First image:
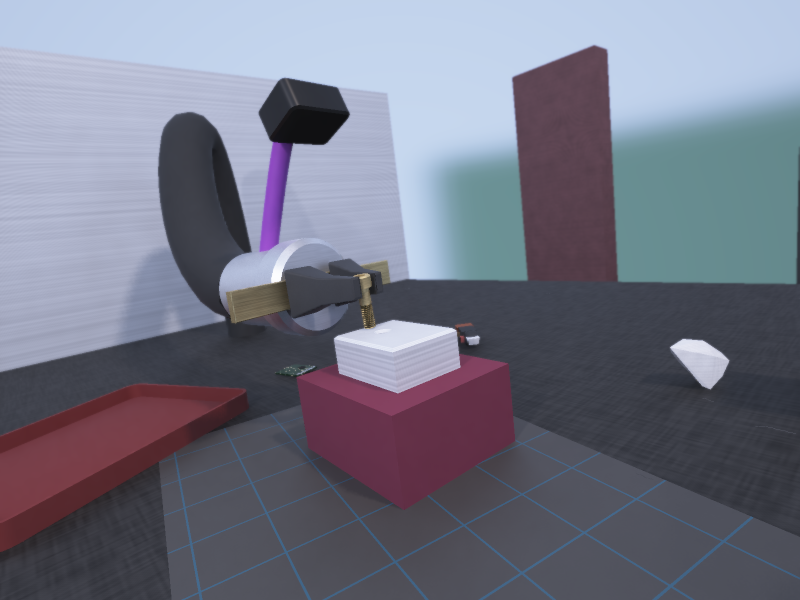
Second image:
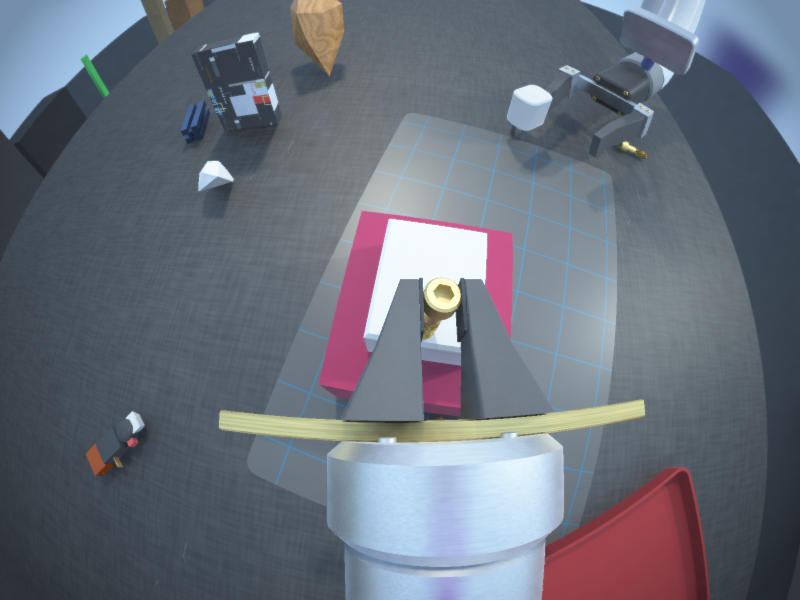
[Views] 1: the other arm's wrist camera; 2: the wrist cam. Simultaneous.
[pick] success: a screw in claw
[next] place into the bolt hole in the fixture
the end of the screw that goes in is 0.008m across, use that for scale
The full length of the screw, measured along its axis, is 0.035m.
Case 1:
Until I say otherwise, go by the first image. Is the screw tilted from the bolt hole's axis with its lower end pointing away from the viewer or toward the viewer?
away
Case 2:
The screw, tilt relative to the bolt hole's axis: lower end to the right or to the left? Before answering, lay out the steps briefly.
Lower end at x=370, y=327
30 mm back along its center line: x=361, y=282
If it were straight, that would be at x=363, y=281
The difference has a component of 2.3 px to the left
At about 1.58 px/mm, that's 2.3 / 1.58 = 1.5 mm
Its top leans asin(1.5 / 30) = 3° that way, so its lower end points to the right
Answer: right
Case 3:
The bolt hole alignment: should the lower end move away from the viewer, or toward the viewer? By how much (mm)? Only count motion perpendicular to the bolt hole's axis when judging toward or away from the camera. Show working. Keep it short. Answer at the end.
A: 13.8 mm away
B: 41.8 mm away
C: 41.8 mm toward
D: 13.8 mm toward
The first image: lower end at x=370, y=327, bolt hole at x=383, y=331
The second image: lower end at x=424, y=330, bolt hole at x=432, y=296
Let g be the gap along the axis, d the offset away from the first image's camera, and s the offset to the right in the first image
s ≈ -7.8 mm
In the first image it looks 3.9 mm out along the axis: 0.97 g + 0.22 d = 3.9
In the second image it looks -14.1 mm out along the axis: 0.41 g - 0.8 d + 0.44 s = -14.1
Solving: g = 0.9 mm, d = 13.8 mm
Answer: D
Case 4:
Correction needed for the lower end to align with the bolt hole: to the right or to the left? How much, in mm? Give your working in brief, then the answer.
Lower end at x=370, y=327, bolt hole at x=383, y=331
Gap along the axis ≈ 0.8 mm
Pushed straight in, it lands at x=370, y=328
Its miss has a component of 12.3 px to the left
Scale that way ≈ 1.58 px/mm
Offset = 12.3 / 1.58 = 7.8 mm
Answer: right, 7.8 mm
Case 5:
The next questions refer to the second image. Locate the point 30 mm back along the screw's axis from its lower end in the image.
x=440, y=299
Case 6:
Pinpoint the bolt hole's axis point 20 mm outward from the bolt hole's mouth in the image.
x=437, y=275
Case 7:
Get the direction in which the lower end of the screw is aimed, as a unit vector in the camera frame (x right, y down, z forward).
[-0.10, 0.43, 0.90]
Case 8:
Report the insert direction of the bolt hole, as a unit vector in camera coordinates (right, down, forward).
[0.00, 0.40, 0.92]
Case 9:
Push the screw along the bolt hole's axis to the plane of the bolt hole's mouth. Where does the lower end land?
x=424, y=331
